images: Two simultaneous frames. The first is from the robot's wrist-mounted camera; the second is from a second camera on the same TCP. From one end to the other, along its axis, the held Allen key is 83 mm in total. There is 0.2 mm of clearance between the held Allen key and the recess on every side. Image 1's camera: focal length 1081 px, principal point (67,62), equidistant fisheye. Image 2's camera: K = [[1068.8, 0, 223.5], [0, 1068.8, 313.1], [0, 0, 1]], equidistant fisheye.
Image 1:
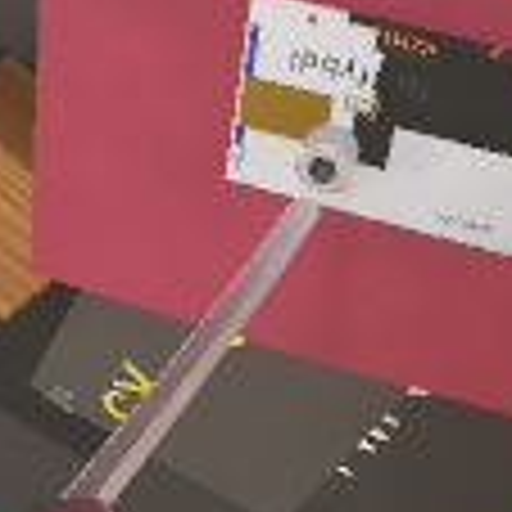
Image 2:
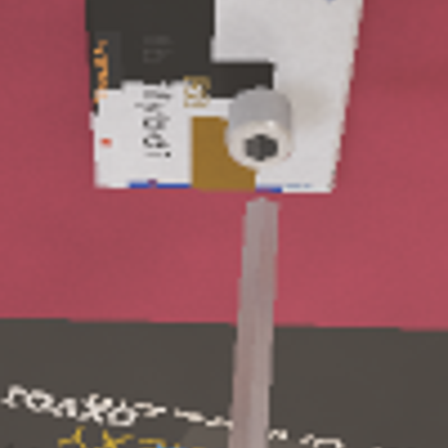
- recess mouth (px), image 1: (322,171)
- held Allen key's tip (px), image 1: (305,208)
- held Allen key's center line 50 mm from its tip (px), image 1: (99,483)
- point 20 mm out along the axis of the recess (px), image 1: (281,264)
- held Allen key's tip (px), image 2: (262,207)
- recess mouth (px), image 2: (260,147)
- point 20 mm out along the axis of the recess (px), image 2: (264,295)
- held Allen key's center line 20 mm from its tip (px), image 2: (251,383)
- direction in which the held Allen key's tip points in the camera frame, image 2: [0.07, -0.86, 0.51]
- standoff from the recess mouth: 8.7 mm
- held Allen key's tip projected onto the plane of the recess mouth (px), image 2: (260,147)
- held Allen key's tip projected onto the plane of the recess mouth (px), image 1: (322,171)
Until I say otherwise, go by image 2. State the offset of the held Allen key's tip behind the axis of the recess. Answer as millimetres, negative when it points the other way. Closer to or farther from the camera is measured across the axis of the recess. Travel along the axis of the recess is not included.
0.0
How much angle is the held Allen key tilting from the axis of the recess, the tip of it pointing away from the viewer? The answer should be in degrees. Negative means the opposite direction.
-6
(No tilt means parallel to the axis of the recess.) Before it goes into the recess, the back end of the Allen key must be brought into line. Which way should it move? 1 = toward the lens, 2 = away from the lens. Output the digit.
1
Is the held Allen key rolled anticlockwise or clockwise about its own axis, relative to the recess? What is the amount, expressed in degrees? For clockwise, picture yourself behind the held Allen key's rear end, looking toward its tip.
Unclear from this view: probably between 26 deg clockwise and 9 deg anticlockwise. I'd look again from closer, or from another side.
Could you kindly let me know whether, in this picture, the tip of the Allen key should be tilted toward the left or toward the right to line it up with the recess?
The tip should be tilted toward the left.
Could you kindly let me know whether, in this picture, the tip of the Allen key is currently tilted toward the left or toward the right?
The tip is tilted toward the right.
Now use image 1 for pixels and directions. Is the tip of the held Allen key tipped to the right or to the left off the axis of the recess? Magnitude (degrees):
right, 7 deg
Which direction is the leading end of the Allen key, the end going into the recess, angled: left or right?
right
